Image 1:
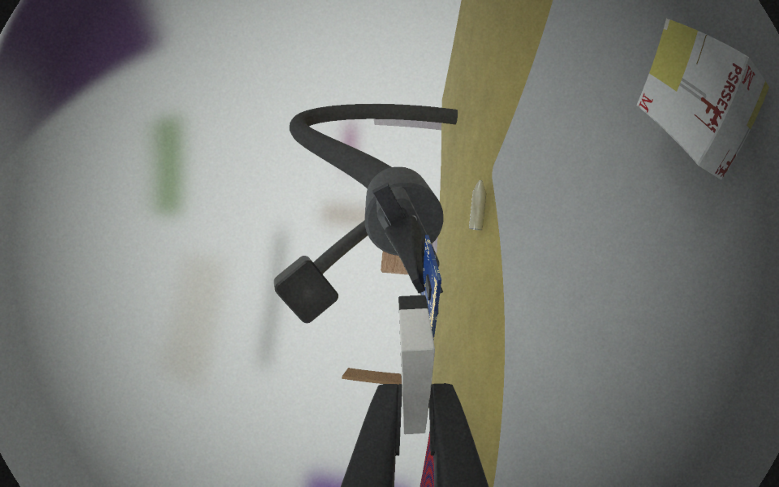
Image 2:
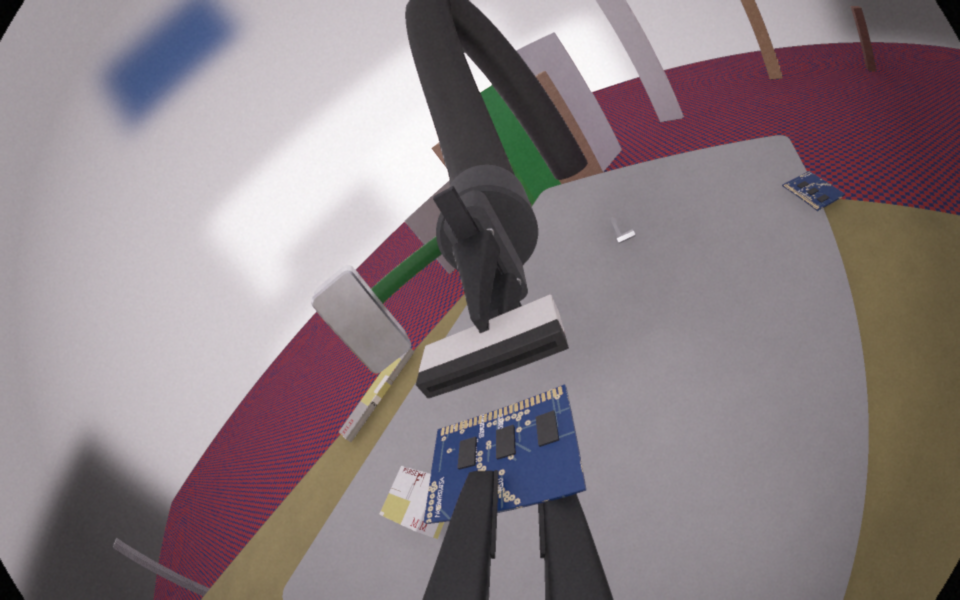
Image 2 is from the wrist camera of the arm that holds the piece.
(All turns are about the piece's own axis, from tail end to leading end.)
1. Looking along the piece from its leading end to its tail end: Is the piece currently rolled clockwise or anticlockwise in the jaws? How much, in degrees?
Clockwise, 26°
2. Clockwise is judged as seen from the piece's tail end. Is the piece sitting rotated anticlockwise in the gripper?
Yes
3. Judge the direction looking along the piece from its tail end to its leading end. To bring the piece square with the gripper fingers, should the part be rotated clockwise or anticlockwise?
Clockwise
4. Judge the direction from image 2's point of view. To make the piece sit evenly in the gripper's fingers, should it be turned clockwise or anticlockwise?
Clockwise
